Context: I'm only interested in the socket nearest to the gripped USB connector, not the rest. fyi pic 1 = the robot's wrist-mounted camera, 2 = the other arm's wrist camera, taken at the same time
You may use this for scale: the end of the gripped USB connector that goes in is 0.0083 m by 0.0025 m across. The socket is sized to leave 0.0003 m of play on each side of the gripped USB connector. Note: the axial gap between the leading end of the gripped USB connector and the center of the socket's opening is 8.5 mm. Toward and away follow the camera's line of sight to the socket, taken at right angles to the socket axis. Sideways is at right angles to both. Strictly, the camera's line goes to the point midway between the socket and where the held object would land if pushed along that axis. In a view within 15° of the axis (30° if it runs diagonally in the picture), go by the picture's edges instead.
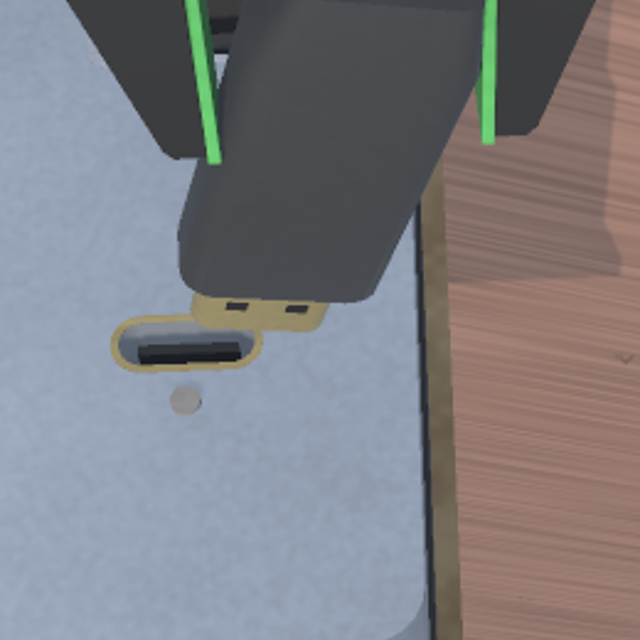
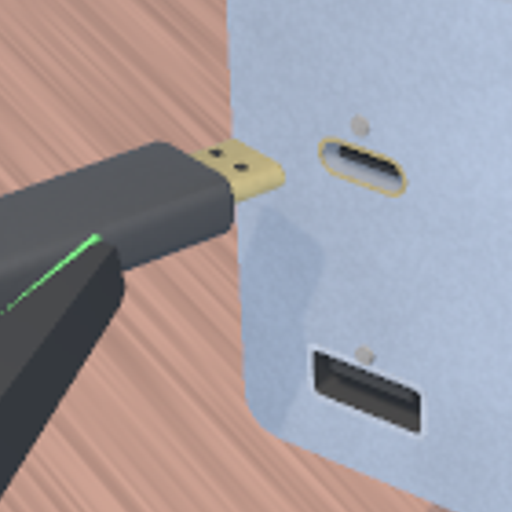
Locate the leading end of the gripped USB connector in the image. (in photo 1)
(256, 313)
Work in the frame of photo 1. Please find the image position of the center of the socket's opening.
(186, 342)
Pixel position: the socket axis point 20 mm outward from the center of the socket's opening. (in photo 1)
(145, 170)
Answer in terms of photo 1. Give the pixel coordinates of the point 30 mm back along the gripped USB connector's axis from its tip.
(361, 42)
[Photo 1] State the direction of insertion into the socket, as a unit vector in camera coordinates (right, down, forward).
[0.01, 0.40, 0.92]
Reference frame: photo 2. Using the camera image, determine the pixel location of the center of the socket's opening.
(362, 166)
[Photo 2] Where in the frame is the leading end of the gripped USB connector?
(258, 161)
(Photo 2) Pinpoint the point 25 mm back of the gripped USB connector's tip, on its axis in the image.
(26, 247)
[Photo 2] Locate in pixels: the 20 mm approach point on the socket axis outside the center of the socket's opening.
(228, 266)
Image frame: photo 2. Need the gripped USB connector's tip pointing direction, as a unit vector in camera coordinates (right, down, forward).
[0.75, -0.32, 0.57]
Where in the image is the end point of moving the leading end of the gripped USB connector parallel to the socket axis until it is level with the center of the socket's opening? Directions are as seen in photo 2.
(314, 121)
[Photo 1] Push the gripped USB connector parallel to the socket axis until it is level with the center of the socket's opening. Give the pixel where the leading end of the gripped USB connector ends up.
(268, 379)
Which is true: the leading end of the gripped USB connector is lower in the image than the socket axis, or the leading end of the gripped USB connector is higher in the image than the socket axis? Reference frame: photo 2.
Higher
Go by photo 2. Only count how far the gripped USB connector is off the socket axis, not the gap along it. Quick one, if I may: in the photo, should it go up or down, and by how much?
Down, 5.9 mm
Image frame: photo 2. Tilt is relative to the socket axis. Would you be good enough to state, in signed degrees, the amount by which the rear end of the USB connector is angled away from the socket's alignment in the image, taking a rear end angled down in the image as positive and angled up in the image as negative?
-13.0°
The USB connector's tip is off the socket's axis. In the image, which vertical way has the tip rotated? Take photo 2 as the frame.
Down
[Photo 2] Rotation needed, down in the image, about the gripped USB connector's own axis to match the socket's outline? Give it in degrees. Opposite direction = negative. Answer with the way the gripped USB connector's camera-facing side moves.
2.9
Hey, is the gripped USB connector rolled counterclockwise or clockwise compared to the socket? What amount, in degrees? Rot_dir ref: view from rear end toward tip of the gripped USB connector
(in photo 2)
Counterclockwise, 2.9°
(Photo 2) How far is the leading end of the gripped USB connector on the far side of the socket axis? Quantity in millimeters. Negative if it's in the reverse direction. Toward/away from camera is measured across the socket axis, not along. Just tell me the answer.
1.6
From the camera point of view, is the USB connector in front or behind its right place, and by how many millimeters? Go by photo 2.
Behind, 1.6 mm
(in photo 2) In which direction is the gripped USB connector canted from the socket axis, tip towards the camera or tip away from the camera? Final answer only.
Towards
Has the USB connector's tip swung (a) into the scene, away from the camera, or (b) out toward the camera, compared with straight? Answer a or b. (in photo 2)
b
